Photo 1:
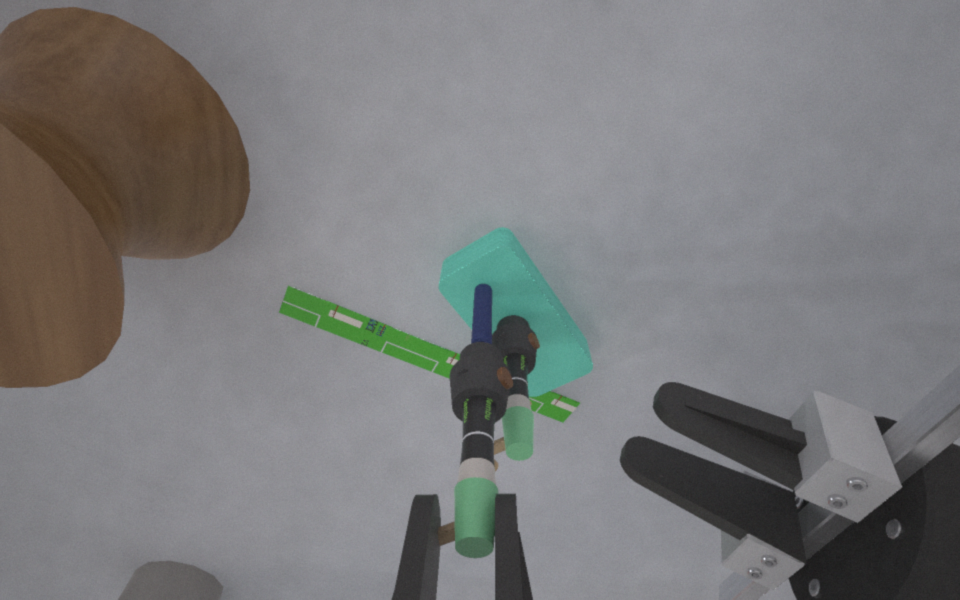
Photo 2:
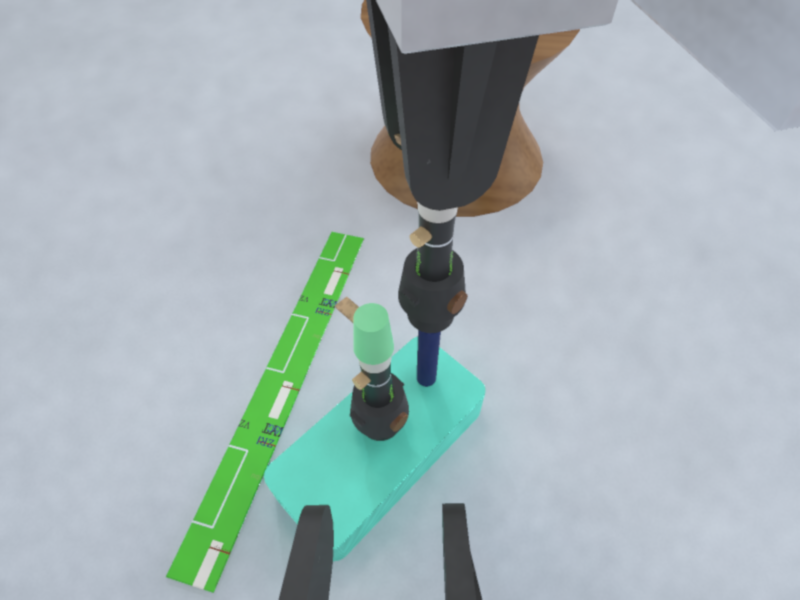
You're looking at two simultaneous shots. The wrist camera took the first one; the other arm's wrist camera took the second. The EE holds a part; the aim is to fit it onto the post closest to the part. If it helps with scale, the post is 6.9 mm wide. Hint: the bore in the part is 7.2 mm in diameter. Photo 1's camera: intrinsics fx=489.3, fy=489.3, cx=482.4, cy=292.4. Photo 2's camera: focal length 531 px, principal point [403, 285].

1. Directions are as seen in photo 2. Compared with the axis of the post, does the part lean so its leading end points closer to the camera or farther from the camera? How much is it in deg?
0°
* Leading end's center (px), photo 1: [480, 358]
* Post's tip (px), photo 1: [481, 347]
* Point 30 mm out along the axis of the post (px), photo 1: [478, 418]
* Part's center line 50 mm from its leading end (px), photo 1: [475, 502]
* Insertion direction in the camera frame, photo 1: [0.02, -0.55, 0.84]
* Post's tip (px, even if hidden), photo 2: [429, 323]
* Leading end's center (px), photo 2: [430, 313]
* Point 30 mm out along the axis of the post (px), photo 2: [434, 256]
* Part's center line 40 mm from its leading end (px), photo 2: [437, 212]
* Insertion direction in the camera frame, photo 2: [0.00, 0.60, 0.80]
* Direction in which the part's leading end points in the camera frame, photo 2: [0.00, 0.60, 0.80]
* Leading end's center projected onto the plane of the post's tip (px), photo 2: [430, 323]
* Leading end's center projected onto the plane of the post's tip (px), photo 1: [481, 347]
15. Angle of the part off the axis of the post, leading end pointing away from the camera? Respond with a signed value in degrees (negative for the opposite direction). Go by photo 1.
0
